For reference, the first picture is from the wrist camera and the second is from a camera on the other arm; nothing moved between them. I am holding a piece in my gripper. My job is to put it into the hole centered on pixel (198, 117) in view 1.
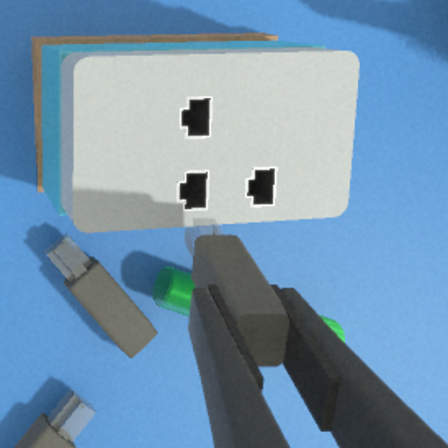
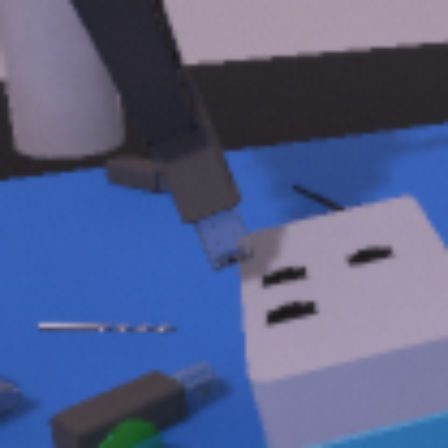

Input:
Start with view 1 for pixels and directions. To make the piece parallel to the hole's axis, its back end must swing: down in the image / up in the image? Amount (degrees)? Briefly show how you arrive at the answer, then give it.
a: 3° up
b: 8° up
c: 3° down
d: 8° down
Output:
Tip at (201, 234)
50 mm back along its center line: (255, 333)
If it were straight, that would be at (288, 306)
The difference has a component of 26.9 px down in the image
At about 3.82 px/mm, that's 26.9 / 3.82 = 7.0 mm
Its back end leans asin(7.0 / 50) = 8° that way, so its tip points up in the image
=> b
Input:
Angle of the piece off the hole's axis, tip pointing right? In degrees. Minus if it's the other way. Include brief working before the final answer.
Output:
Tip at (201, 234)
50 mm back along its center line: (255, 333)
If it were straight, that would be at (288, 306)
The difference has a component of 28.0 px left
At about 3.83 px/mm, that's 28.0 / 3.83 = 7.3 mm
Its back end leans asin(7.3 / 50) = 8° that way, so its tip points right
=> 8
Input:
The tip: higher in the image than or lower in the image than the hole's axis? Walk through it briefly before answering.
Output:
Tip at (201, 234), hole at (198, 117)
Gap along the axis ≈ 7.6 mm
Pushed straight in, it lands at (192, 225)
Its miss has a component of 108.5 px down in the image
Scale that way ≈ 2.97 px/mm
Offset = 108.5 / 2.97 = 36.5 mm
=> lower
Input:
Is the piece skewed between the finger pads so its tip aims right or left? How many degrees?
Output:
0°
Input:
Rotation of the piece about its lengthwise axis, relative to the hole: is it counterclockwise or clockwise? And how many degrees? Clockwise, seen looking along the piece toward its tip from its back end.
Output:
0°
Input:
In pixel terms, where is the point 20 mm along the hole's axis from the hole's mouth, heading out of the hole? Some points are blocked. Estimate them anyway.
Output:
(227, 129)
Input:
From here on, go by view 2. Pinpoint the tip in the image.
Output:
(234, 261)
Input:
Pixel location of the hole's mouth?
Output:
(369, 256)
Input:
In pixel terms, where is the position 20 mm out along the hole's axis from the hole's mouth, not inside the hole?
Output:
(355, 189)
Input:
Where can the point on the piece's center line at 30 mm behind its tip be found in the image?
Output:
(191, 159)
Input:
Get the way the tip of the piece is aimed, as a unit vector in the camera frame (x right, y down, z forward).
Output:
[0.35, 0.90, 0.26]
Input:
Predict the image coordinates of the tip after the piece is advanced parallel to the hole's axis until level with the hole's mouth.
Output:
(241, 286)
